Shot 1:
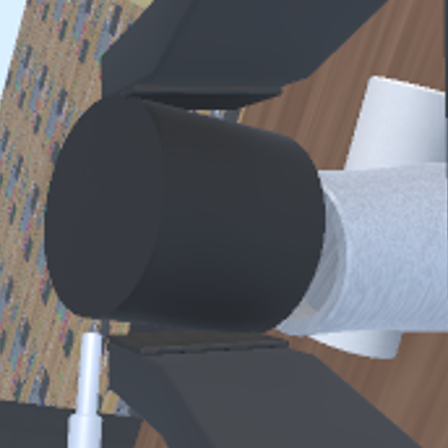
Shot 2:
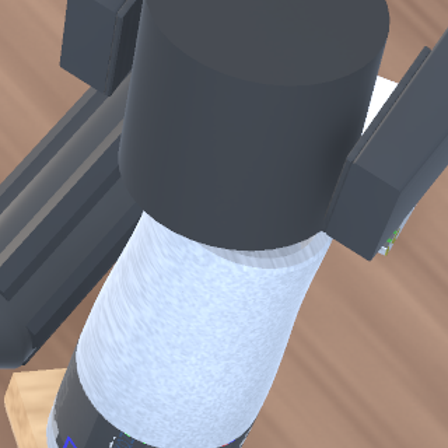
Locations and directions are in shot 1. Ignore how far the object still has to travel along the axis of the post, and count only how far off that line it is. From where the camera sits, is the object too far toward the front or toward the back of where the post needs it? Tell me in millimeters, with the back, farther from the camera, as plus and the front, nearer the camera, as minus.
+2.1 mm
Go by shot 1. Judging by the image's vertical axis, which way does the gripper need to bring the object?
Down
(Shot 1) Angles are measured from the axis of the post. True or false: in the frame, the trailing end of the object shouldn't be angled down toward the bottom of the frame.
False
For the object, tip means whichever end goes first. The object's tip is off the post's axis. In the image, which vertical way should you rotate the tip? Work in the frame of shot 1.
Up
